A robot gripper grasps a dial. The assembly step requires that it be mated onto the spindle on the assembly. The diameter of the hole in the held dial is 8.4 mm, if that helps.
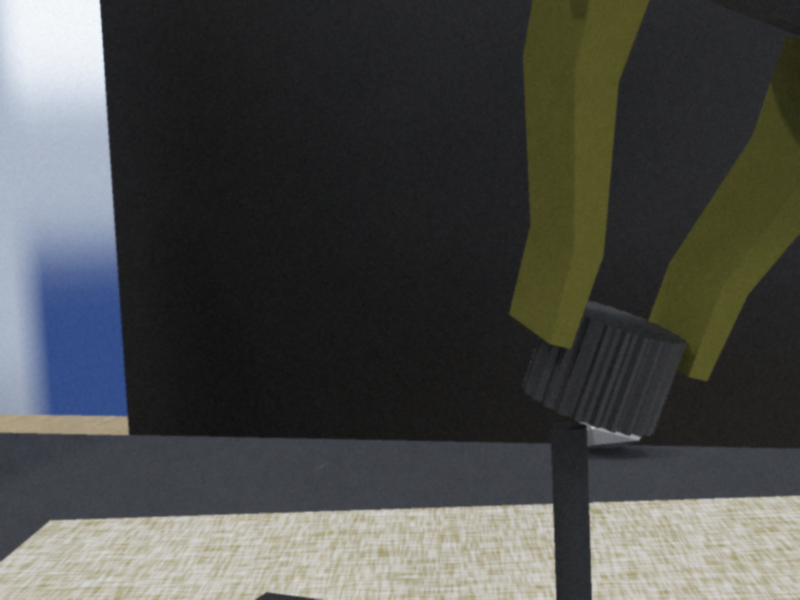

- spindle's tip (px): [568, 426]
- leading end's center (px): [587, 408]
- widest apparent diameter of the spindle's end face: 37 px
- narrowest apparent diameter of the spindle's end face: 8 px
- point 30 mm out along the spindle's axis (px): [564, 292]
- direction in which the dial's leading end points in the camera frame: [-0.30, 0.94, 0.18]
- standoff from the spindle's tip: 5.7 mm
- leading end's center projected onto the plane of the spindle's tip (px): [588, 434]

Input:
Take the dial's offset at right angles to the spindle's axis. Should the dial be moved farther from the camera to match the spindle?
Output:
Yes

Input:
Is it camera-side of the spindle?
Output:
Yes.

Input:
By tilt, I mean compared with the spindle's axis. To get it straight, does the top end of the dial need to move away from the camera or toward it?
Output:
Away

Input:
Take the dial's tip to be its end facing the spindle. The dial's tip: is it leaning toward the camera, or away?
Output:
away

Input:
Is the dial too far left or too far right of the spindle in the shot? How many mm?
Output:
Right, 4.1 mm

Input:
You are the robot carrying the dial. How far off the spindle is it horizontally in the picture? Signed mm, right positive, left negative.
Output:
+4.1 mm

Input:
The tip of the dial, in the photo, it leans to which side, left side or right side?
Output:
left

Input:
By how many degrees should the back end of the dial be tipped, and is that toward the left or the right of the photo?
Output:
20.5°, toward the left.
